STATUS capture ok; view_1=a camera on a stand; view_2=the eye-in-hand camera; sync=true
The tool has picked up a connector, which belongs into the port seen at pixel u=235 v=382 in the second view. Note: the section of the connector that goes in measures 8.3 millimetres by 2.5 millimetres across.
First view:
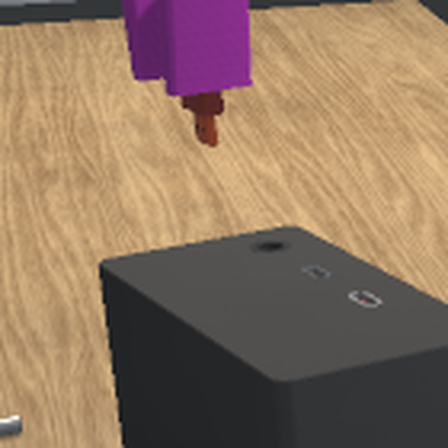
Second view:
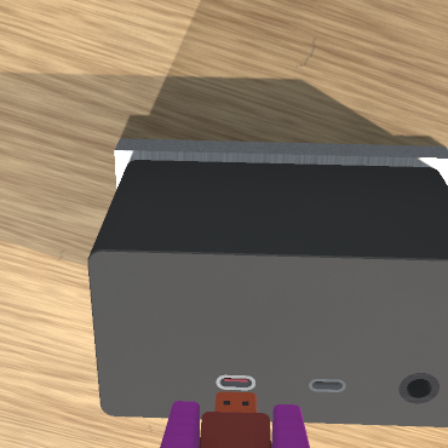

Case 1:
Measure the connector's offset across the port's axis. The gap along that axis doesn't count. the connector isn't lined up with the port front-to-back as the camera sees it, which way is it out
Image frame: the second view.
forward, toward the camera
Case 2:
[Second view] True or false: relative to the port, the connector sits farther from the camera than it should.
False
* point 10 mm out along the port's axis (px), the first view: x=362, y=258
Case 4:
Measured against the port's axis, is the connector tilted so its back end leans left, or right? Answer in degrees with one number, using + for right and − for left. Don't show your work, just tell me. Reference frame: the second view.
0
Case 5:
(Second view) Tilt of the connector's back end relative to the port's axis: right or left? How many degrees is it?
0°
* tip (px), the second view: x=236, y=396
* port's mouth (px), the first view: x=365, y=299
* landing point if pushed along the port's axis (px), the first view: x=226, y=327
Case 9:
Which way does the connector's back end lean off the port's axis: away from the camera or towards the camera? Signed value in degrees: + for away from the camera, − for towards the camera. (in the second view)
-2
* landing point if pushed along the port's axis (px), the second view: x=239, y=274
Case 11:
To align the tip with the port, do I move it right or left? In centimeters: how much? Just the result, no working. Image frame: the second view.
0.0 cm
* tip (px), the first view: x=207, y=142
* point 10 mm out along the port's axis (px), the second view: x=235, y=409
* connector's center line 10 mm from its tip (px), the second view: x=235, y=434
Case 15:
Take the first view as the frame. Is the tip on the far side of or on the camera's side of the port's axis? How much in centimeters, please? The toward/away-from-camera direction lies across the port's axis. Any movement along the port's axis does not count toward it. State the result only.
camera's side, 1.5 cm
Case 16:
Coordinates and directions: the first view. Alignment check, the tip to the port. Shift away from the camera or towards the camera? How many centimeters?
away, 1.5 cm
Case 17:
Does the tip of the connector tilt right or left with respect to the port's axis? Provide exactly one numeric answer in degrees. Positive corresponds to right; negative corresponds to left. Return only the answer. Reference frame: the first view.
+2
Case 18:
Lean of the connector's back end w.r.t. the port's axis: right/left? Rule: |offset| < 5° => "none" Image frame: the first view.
none
